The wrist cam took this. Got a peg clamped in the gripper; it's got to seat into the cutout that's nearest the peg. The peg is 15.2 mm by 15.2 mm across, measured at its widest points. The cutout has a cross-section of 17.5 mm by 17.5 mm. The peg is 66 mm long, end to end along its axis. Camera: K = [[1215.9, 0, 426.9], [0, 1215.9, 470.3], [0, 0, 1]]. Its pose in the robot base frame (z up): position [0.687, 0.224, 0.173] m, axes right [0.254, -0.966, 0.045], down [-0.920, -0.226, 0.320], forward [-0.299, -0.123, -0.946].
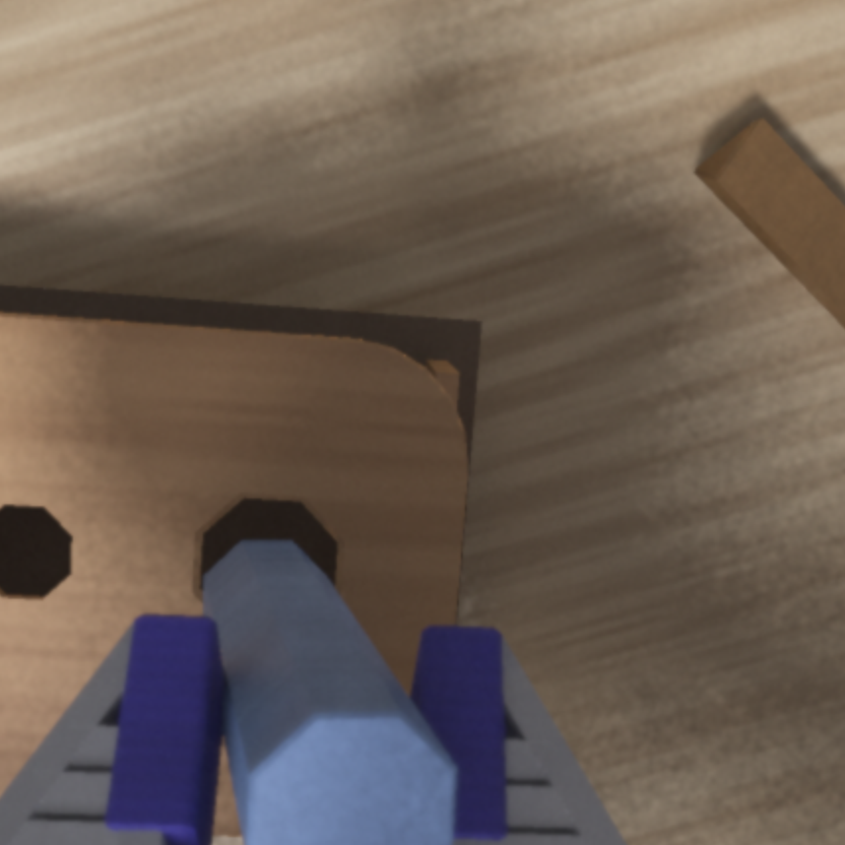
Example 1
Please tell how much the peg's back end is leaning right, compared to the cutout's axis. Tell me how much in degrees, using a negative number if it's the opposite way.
9
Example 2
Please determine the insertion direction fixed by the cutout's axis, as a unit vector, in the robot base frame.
[-0.16, -0.03, -0.99]
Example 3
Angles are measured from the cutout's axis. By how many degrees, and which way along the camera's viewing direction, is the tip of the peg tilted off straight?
4° away from the camera
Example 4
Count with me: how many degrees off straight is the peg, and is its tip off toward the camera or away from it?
4 degrees, away from the camera.
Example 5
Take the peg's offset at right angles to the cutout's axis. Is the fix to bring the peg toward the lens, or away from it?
Toward the lens, 3 mm.
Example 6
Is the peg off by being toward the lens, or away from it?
Away from the lens, 3 mm.
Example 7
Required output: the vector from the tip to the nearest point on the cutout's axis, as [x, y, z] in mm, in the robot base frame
[2.8, 0.6, -0.5]
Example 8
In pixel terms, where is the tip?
(264, 600)
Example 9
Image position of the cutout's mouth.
(268, 567)
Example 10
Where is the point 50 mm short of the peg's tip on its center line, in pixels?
(322, 738)
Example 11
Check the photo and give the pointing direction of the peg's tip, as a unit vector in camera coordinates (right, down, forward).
[-0.23, -0.13, 0.96]
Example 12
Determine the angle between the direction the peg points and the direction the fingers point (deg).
50°
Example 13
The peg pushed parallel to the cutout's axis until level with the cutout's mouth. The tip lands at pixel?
(267, 588)
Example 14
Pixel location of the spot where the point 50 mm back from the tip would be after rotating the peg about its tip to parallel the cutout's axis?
(221, 760)
